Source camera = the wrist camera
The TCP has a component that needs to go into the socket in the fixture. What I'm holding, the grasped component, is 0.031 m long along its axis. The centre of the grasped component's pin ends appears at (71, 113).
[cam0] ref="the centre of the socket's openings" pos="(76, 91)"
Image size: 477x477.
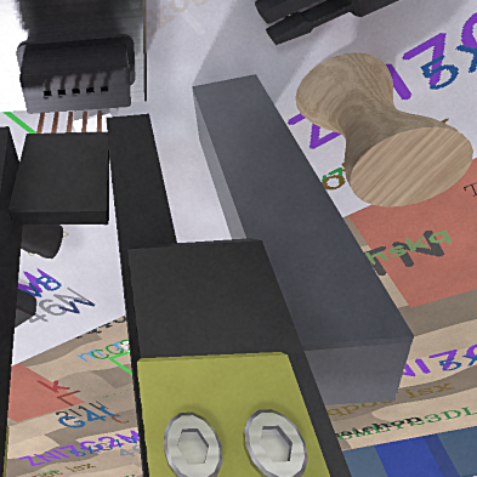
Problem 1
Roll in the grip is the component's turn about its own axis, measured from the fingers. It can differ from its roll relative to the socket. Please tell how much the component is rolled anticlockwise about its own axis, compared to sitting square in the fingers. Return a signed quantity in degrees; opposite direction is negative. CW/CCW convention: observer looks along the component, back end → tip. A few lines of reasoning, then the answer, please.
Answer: Across its tip, its midline runs from (40, 114) to (102, 112)
Square in the fingers, that would run from (40, 114) to (102, 111)
So it's rolled about 0°
So: 0

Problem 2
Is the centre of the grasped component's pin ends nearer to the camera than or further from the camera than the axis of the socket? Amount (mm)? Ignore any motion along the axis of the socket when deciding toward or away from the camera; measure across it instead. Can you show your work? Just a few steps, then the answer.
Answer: Tip at (71, 113), socket at (76, 91)
Gap along the axis ≈ 3.6 mm
Pushed straight in, it lands at (71, 103)
Its miss has a component of 11.8 px further from the camera
Scale that way ≈ 3.07 px/mm
Offset = 11.8 / 3.07 = 3.8 mm
So: Further, 3.8 mm

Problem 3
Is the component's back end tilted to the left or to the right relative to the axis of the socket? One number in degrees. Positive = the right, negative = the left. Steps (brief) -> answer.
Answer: Tip at (71, 113)
30 mm back along its center line: (58, 215)
If it were straight, that would be at (68, 220)
The difference has a component of 9.5 px to the left
At about 5.3 px/mm, that's 9.5 / 5.3 = 1.8 mm
Its back end leans asin(1.8 / 30) = 3° that way, so its tip points to the right
So: -3

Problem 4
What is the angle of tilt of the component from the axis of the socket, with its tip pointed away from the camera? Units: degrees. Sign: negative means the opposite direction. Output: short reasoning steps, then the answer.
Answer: Tip at (71, 113)
30 mm back along its center line: (58, 215)
If it were straight, that would be at (68, 220)
The difference has a component of 4.3 px nearer to the camera
At about 3.11 px/mm, that's 4.3 / 3.11 = 1.4 mm
Its back end leans asin(1.4 / 30) = 3° that way, so its tip points further from the camera
So: 3

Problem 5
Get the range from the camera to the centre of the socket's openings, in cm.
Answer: 10.7 cm

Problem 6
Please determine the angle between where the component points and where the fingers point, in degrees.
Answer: 7°

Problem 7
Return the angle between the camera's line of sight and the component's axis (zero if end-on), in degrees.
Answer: 40°

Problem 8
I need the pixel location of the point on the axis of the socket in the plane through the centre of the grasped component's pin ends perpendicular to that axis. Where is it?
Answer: (75, 101)
